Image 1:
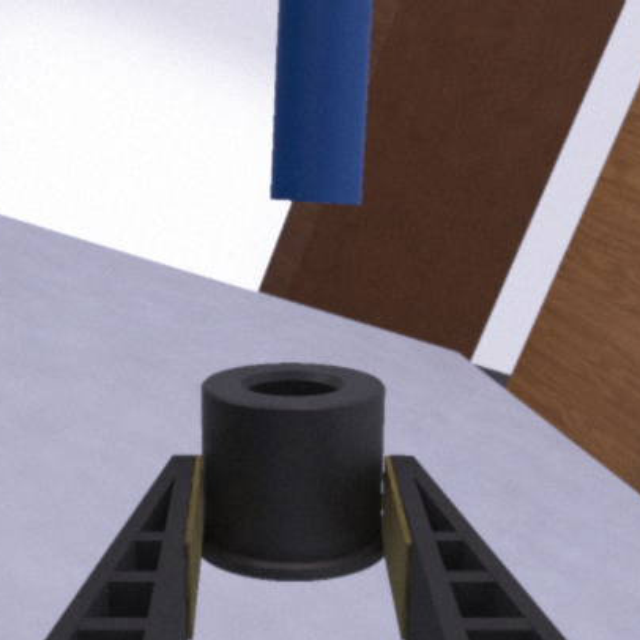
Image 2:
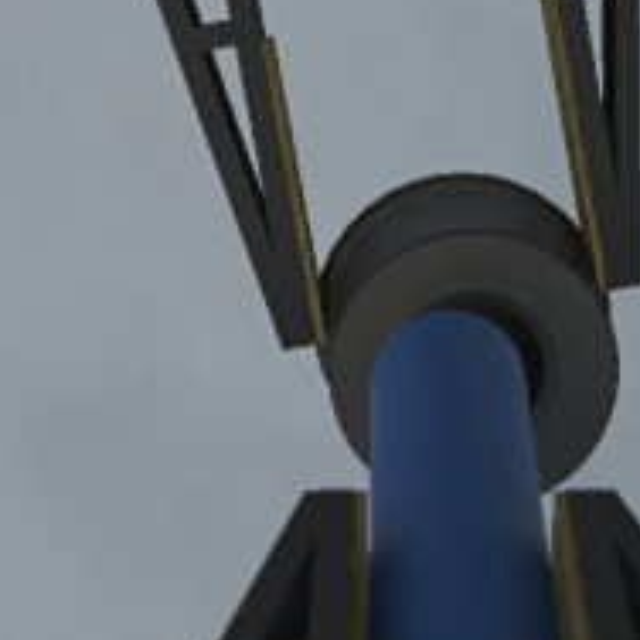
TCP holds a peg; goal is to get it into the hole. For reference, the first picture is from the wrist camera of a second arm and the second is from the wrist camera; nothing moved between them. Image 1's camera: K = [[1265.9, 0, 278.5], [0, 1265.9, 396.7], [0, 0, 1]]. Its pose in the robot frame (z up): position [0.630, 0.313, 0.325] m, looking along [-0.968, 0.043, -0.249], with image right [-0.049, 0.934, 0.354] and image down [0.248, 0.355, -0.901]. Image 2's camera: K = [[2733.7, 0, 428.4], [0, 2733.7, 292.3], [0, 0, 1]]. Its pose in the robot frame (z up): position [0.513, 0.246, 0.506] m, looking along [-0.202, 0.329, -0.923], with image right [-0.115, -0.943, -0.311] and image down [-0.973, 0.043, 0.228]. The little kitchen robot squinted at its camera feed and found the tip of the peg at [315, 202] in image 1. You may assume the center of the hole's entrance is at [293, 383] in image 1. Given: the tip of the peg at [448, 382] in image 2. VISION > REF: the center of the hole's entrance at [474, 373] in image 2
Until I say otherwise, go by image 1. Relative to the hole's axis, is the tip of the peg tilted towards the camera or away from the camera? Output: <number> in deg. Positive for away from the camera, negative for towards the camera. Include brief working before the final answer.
If it were straight, the peg would be seen about 84° from end-on
It's seen about 90° from end-on
Its rear end leans 90 - 84 = 6° away from the camera, so its tip points towards the camera
Answer: -6

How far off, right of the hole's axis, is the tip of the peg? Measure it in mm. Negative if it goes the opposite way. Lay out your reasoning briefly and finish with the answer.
Tip at [315, 202], hole at [293, 383]
Gap along the axis ≈ 25.8 mm
Pushed straight in, it lands at [312, 393]
Its miss has a component of 19.6 px right
Scale that way ≈ 7.22 px/mm
Offset = 19.6 / 7.22 = 2.7 mm
Answer: +2.7

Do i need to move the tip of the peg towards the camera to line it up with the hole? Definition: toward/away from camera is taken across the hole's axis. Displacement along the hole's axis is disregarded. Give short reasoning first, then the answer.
Image 1: tip at [315, 202], hole at [293, 383]
Image 2: tip at [448, 382], hole at [474, 373]
Let g be the gap along the axis, d the offset away from image 1's camera, and s the offset to the right in image 1
s ≈ 2.7 mm
In image 1 it looks 23.7 mm out along the axis: 0.97 g + 0.24 d = 23.7
In image 2 it looks 0.2 mm out along the axis: 0.23 g + 0.97 d - 0.09 s = 0.2
Solving: g = 25.8 mm, d = -5.7 mm
Answer: no

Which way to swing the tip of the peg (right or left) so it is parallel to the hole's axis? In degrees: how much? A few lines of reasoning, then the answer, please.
Tip at [315, 202]
20 mm back along its center line: [323, 45]
If it were straight, that would be at [317, 44]
The difference has a component of 6.2 px right
At about 7.82 px/mm, that's 6.2 / 7.82 = 0.8 mm
Its rear end leans asin(0.8 / 20) = 2° that way, so its tip points left
Answer: 2° right
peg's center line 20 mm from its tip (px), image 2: [453, 475]
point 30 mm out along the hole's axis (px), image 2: [495, 459]
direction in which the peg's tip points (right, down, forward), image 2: [-0.01, -0.30, 0.95]
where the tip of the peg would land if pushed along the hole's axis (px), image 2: [435, 316]

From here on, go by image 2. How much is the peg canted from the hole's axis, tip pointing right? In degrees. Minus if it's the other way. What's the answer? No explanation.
+1
